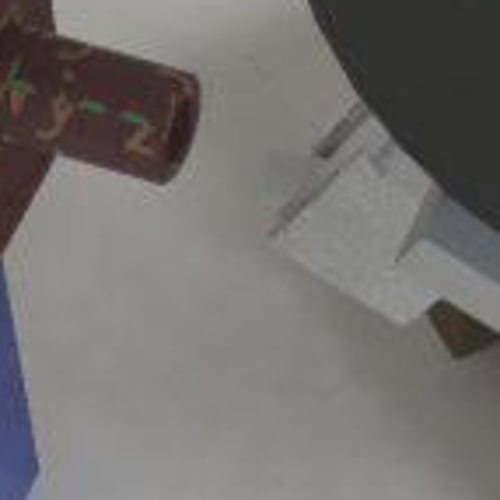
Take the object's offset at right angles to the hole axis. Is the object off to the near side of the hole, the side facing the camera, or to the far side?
far

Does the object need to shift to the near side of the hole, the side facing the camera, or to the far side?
near

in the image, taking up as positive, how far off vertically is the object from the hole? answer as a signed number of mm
-2 mm

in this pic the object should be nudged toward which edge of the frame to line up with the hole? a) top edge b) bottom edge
a

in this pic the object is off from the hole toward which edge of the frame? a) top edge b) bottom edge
b
